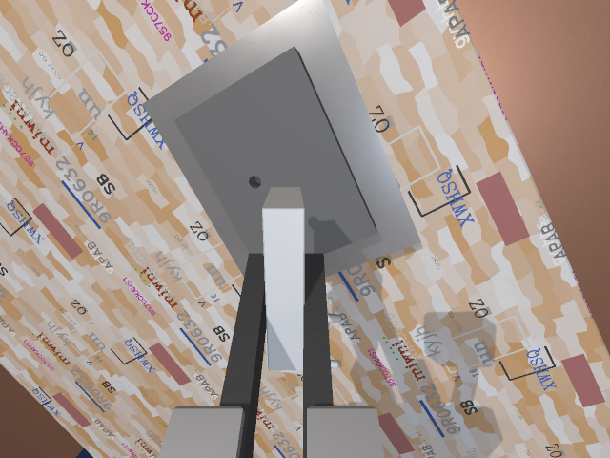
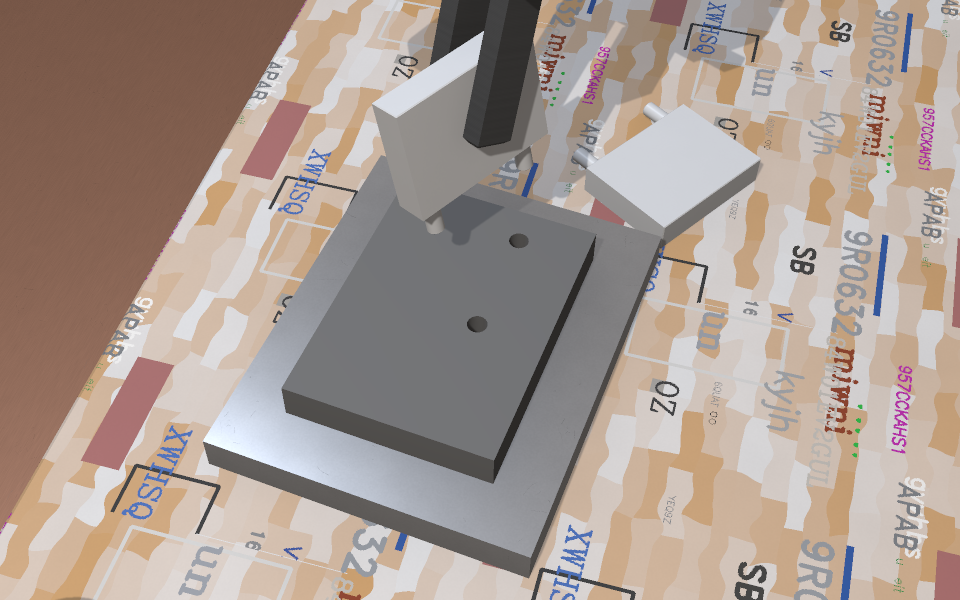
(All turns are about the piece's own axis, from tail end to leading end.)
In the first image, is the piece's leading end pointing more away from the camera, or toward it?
away
